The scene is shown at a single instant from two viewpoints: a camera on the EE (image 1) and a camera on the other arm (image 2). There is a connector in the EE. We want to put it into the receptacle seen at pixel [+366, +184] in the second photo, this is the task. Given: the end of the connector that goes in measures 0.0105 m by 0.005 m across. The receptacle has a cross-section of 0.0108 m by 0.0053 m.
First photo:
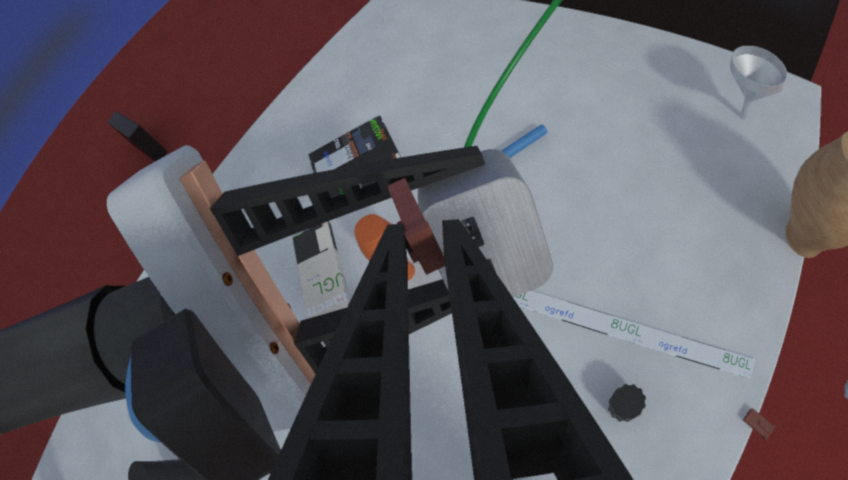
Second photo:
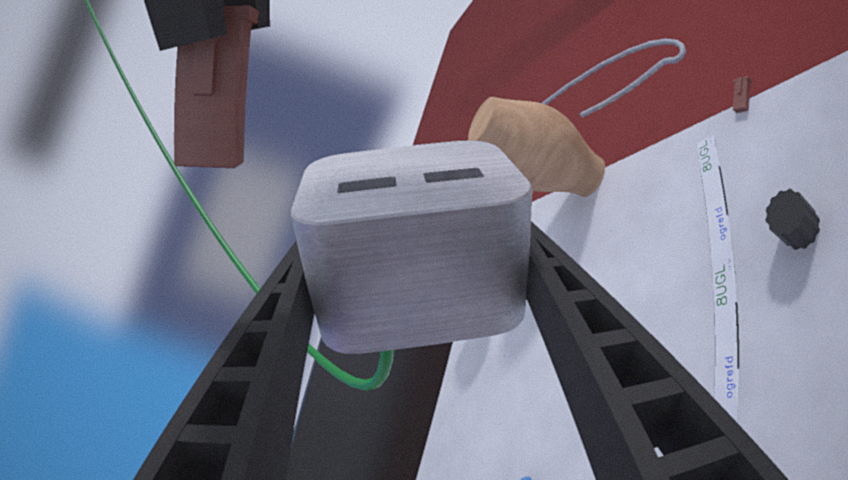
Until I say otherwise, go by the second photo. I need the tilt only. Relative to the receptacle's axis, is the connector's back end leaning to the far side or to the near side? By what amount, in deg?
Far side, 7°
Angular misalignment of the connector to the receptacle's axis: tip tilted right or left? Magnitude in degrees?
Left, 13°
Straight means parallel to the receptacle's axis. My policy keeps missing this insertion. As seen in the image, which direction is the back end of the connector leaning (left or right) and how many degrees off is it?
Right, 13 degrees
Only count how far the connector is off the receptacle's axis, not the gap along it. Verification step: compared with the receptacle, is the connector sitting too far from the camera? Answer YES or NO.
NO
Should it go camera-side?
No.
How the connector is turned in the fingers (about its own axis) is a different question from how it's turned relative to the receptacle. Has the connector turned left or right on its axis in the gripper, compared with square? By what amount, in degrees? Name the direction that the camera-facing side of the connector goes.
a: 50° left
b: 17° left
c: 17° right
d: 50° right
c
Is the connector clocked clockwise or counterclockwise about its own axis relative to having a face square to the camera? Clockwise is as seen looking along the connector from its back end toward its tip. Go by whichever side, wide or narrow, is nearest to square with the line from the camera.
Clockwise
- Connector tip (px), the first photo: (403, 197)
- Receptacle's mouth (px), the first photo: (471, 233)
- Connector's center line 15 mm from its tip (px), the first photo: (417, 228)
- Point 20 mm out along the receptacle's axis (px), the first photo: (481, 269)
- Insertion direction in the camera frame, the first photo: [-0.04, -0.48, 0.87]
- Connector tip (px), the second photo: (209, 164)
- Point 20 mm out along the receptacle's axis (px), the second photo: (353, 76)
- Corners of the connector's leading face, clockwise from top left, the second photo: (173, 166), (185, 161), (244, 163), (235, 169)
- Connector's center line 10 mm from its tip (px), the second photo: (210, 100)
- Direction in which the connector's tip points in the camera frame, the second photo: [-0.11, 0.94, 0.32]
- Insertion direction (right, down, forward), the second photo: [0.07, 0.87, 0.49]
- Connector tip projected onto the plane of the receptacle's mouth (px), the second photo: (226, 230)
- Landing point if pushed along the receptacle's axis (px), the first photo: (403, 180)
